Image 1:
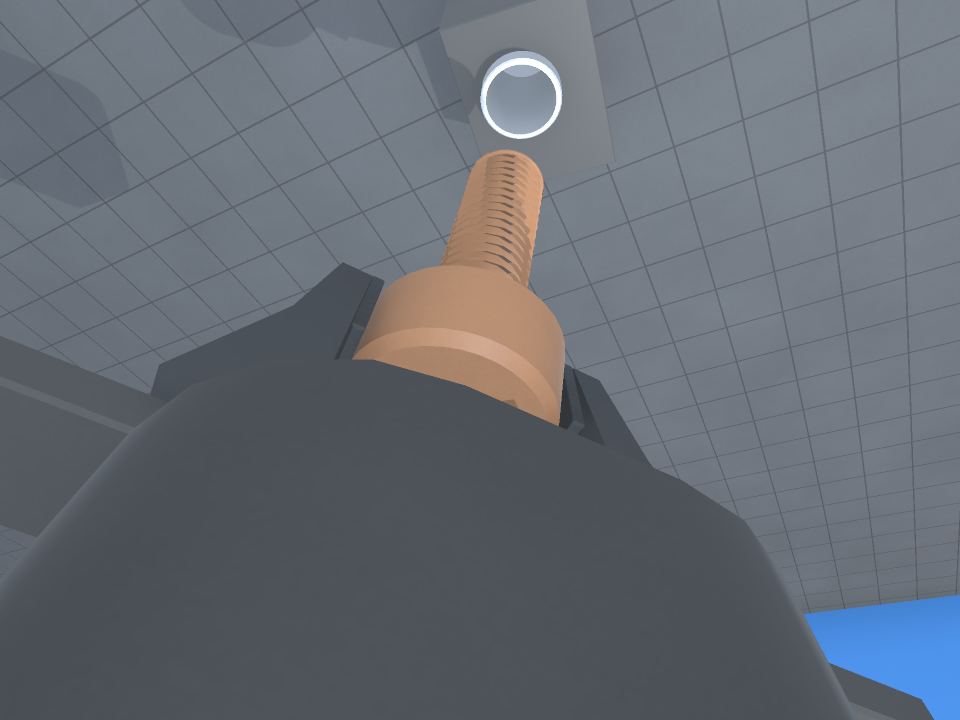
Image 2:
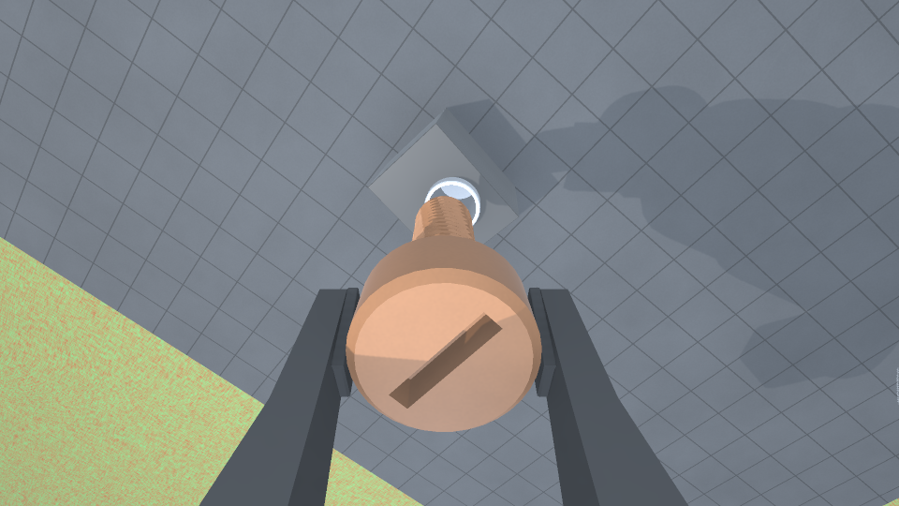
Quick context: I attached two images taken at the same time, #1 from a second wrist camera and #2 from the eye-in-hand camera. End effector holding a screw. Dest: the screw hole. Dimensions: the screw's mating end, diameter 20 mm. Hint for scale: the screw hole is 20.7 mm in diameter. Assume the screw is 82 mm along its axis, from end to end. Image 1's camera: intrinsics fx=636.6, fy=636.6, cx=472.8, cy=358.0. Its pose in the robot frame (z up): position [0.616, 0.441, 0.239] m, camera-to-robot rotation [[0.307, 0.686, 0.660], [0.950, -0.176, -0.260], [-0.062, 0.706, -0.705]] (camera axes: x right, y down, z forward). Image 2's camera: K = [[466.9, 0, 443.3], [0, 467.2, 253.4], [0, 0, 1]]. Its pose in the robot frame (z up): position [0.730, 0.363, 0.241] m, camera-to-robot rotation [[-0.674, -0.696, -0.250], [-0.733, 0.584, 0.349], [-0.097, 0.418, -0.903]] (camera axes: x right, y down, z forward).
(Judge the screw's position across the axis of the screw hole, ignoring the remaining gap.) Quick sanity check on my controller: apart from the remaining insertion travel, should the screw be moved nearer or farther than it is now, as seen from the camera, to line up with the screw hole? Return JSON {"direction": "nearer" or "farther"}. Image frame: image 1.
{"direction": "nearer"}

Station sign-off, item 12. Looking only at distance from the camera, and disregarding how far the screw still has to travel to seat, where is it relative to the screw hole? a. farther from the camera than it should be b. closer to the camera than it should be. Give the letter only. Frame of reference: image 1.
a

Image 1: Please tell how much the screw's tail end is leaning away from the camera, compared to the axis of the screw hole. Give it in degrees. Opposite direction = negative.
-1
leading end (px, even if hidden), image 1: (507, 183)
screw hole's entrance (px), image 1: (521, 100)
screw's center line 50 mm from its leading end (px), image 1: (476, 302)
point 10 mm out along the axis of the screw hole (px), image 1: (520, 115)
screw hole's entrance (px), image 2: (451, 208)
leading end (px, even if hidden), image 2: (443, 221)
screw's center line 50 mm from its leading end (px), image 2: (443, 286)
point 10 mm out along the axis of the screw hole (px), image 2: (449, 216)
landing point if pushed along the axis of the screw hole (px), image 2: (451, 191)
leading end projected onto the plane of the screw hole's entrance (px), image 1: (510, 122)
